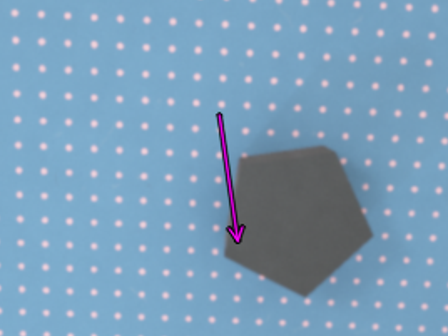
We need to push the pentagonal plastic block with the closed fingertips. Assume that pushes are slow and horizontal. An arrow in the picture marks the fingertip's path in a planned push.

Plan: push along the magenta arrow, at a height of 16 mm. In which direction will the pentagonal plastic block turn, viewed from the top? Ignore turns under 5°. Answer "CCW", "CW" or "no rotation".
CCW
